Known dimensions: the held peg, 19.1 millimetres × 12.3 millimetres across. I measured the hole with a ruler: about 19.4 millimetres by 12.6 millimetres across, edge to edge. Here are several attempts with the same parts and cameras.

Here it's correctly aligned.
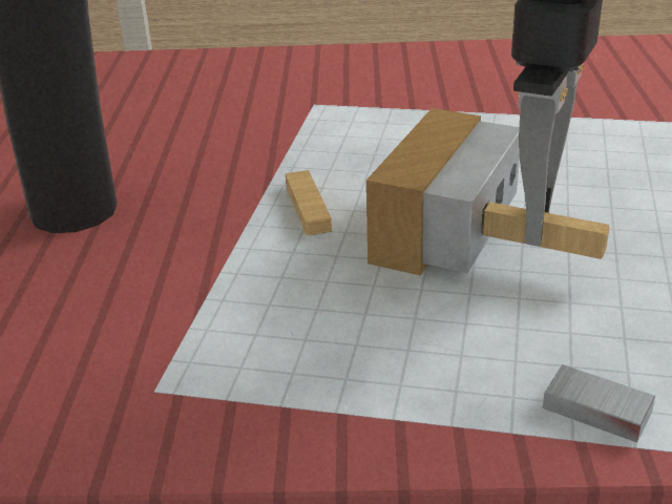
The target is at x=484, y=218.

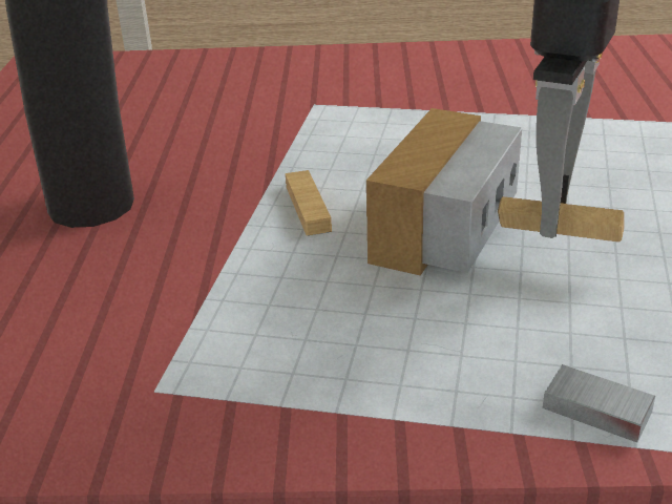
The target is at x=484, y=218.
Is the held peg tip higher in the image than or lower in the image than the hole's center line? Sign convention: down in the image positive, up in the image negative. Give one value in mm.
-6.3
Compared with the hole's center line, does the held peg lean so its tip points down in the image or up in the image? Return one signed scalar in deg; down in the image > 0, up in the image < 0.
4
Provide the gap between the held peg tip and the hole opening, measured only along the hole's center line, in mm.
7.5 mm

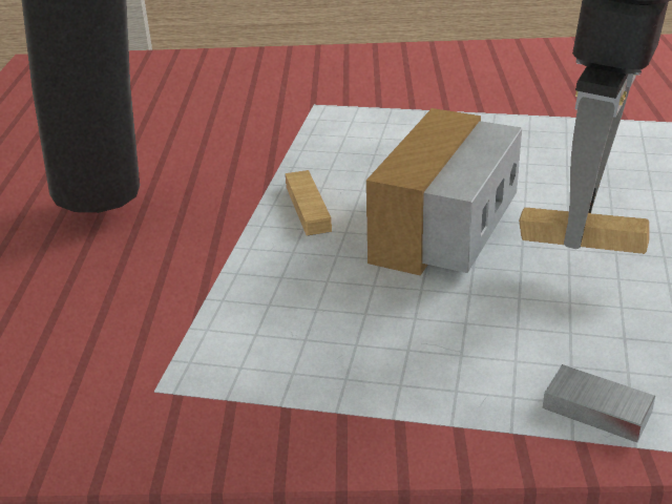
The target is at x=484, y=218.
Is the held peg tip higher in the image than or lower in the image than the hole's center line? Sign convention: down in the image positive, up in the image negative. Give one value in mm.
-1.2
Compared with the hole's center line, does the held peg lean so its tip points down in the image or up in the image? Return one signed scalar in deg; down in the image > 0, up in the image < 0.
5
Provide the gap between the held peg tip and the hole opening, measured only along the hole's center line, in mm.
24.4 mm

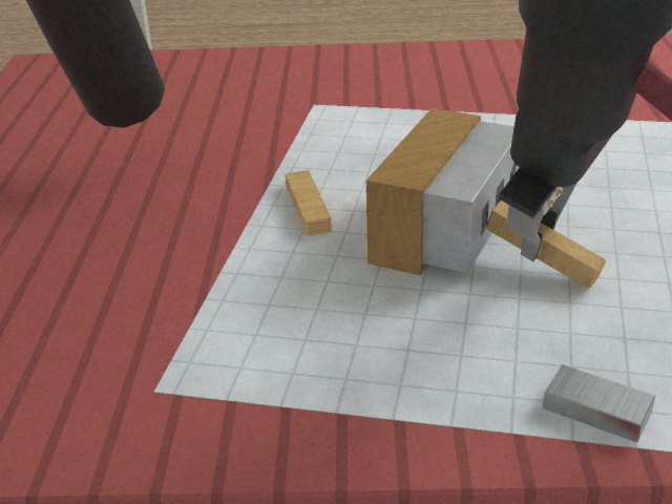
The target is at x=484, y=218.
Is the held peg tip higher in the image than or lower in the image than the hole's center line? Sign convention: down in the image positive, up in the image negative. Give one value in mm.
-3.8
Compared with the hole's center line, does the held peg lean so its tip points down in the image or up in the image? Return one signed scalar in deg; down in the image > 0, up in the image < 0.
-19
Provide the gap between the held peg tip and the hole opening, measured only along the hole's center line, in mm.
3.2 mm

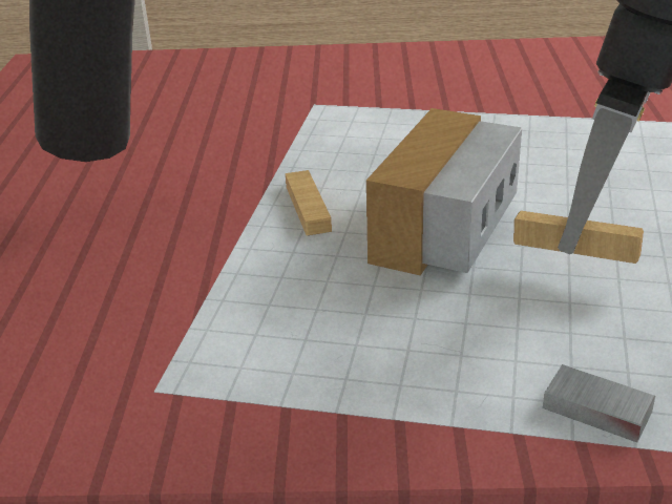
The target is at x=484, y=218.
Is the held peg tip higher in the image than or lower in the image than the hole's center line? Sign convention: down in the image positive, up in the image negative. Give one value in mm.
1.7
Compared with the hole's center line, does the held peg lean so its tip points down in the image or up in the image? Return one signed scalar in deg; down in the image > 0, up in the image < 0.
2
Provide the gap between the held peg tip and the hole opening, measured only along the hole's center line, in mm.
21.2 mm

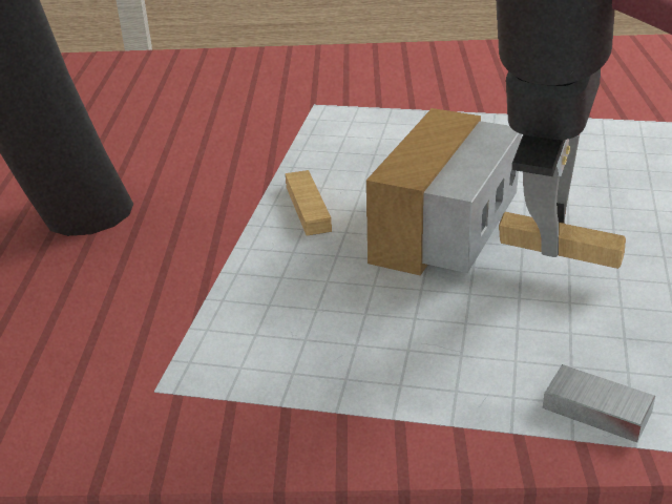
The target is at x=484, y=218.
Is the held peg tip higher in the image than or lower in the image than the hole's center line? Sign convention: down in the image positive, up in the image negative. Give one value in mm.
3.7
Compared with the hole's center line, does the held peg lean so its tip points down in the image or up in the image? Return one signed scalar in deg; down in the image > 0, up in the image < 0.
-1
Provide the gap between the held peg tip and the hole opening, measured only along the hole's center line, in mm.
11.3 mm

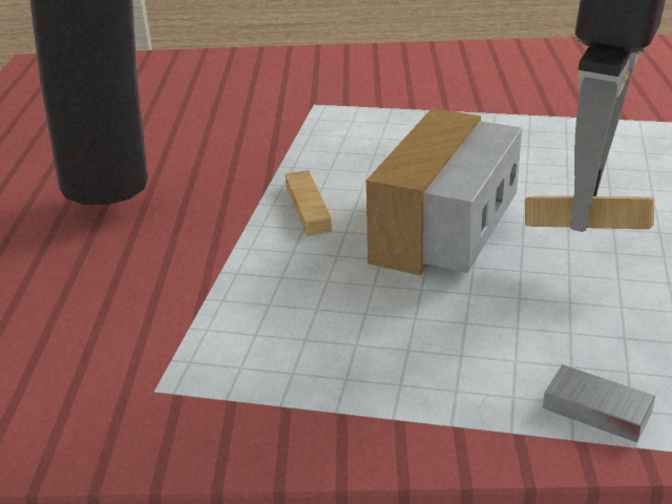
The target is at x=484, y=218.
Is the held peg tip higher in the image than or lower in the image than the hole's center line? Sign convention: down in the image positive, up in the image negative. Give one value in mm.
-10.2
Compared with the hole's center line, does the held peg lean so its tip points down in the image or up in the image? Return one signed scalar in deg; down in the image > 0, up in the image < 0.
9
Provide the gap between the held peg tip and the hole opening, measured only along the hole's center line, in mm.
25.1 mm
